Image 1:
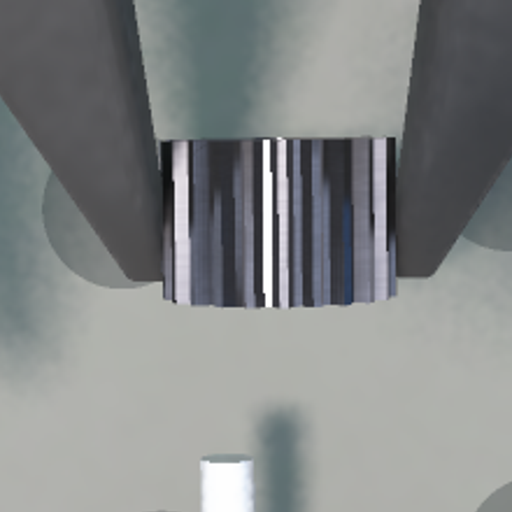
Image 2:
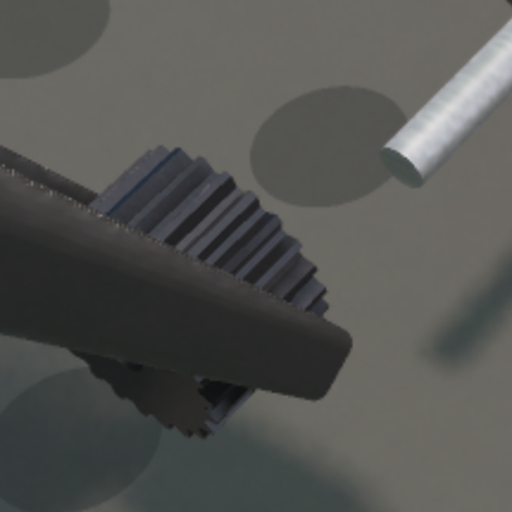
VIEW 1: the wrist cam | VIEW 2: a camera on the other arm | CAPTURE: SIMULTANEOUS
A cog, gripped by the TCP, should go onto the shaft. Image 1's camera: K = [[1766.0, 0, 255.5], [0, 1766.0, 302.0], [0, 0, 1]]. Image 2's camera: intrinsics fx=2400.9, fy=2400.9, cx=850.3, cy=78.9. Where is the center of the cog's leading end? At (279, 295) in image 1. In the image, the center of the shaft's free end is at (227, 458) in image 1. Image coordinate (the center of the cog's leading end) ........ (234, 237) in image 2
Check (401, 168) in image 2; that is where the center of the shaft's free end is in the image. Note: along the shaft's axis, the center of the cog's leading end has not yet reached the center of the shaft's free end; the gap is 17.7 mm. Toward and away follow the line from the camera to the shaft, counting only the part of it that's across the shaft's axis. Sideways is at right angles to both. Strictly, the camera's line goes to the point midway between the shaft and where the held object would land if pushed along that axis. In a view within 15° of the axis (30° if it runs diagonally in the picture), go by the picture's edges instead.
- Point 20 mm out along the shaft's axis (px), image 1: (224, 271)
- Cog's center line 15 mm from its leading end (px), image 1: (277, 150)
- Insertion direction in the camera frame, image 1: [0.01, 0.99, 0.10]
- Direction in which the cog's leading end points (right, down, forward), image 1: [0.01, 0.99, 0.10]
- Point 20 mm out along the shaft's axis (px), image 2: (271, 299)
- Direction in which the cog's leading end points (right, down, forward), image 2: [0.55, -0.64, 0.54]
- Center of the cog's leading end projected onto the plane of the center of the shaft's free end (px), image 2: (351, 122)
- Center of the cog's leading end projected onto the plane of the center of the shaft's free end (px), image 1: (282, 464)

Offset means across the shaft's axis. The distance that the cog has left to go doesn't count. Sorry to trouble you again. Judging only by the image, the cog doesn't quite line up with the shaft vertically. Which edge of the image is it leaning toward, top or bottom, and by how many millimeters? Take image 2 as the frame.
Top, 7 mm

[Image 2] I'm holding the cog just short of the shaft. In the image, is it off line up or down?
up

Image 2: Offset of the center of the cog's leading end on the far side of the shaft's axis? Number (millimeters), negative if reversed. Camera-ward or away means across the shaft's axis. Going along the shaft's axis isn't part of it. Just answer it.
0

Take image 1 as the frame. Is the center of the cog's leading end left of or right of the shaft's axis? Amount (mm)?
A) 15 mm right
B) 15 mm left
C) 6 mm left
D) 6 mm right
D

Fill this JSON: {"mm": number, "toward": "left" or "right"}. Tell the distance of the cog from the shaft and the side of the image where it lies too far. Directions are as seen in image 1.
{"mm": 6, "toward": "right"}
